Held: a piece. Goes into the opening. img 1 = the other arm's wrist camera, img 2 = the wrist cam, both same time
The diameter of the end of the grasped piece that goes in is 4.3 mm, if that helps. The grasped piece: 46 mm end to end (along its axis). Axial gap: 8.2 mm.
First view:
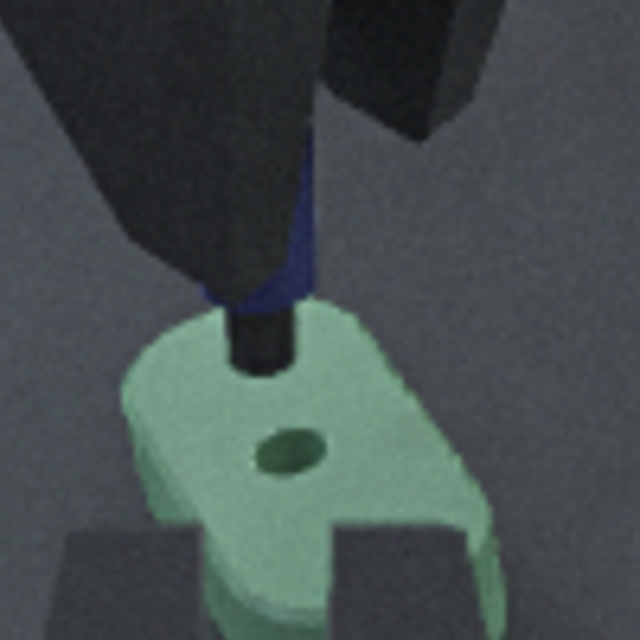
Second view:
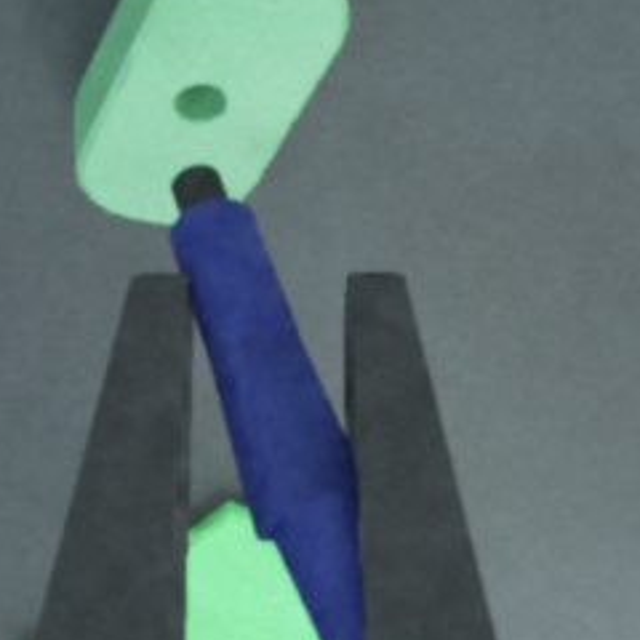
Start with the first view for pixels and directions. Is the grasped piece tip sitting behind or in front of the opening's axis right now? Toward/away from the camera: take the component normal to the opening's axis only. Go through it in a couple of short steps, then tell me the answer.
The first view: tip at (262, 360), opening at (289, 450)
The second view: tip at (195, 181), opening at (200, 104)
Let g be the gap along the axis, d the offset away from the first view's camera, and s the offset to the right in the first view
s ≈ -0.4 mm
In the first view it looks 5.6 mm out along the axis: 0.78 g + 0.63 d = 5.6
In the second view it looks 6.2 mm out along the axis: 0.7 g - 0.55 d + 0.45 s = 6.2
Solving: g = 8.2 mm, d = -1.2 mm
Final answer: in front

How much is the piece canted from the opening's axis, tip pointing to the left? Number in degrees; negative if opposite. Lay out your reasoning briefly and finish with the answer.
Tip at (262, 360)
10 mm back along its center line: (255, 214)
If it were straight, that would be at (232, 228)
The difference has a component of 25.2 px to the right
At about 17.12 px/mm, that's 25.2 / 17.12 = 1.5 mm
Its tail end leans asin(1.5 / 10) = 9° that way, so its tip points to the left
Final answer: 9
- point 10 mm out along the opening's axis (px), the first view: (261, 323)
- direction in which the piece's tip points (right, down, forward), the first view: [-0.01, 0.88, 0.47]
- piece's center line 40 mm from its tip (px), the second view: (351, 617)
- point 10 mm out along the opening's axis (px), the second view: (209, 191)
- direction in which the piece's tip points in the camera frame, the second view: [-0.35, -0.69, 0.63]
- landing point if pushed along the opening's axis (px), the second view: (188, 111)
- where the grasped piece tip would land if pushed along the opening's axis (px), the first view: (285, 463)

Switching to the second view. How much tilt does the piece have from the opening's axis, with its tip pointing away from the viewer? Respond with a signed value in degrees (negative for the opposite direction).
0
